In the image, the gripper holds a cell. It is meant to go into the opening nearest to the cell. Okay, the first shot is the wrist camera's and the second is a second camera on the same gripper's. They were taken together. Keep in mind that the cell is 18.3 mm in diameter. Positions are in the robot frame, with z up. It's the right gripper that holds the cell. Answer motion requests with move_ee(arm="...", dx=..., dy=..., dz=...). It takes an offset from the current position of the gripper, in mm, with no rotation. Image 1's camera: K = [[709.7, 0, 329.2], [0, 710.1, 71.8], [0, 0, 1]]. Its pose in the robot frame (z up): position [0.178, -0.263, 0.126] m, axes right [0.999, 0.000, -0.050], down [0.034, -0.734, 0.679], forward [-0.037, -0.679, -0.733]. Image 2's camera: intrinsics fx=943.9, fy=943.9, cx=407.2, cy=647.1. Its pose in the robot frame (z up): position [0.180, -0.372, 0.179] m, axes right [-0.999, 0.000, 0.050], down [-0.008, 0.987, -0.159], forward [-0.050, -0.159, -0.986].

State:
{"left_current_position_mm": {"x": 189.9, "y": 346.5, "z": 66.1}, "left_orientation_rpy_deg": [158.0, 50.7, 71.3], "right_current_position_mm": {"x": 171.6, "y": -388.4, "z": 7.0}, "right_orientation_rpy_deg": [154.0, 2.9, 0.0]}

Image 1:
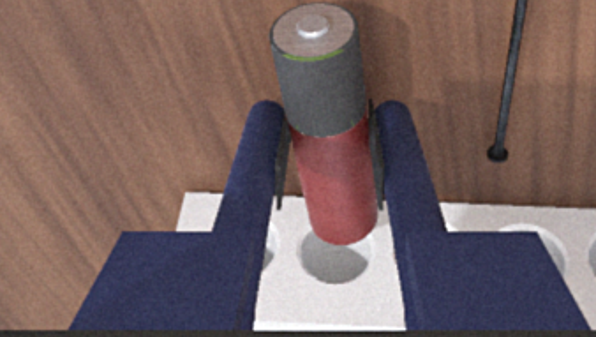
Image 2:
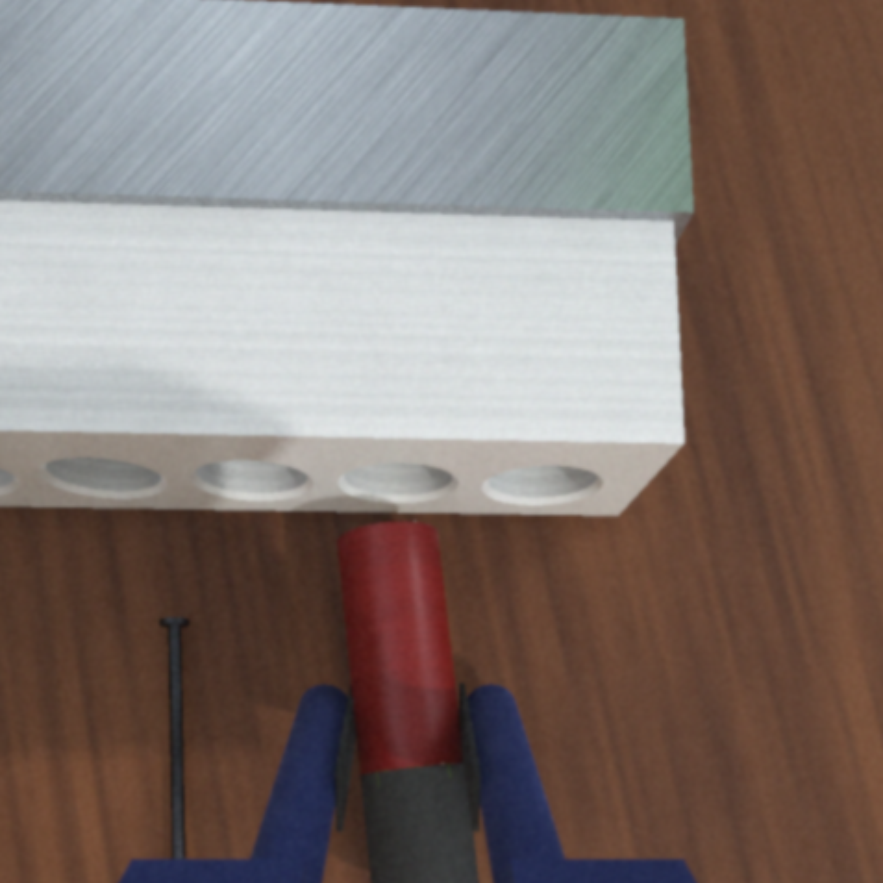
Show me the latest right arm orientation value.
[154.0, 2.9, 0.0]
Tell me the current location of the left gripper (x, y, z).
{"x": 189.9, "y": 346.5, "z": 66.1}
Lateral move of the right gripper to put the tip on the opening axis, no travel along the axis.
move_ee(arm="right", dx=-1.8, dy=0.0, dz=4.7)
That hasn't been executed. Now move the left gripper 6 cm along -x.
move_ee(arm="left", dx=-60.0, dy=0.0, dz=0.0)
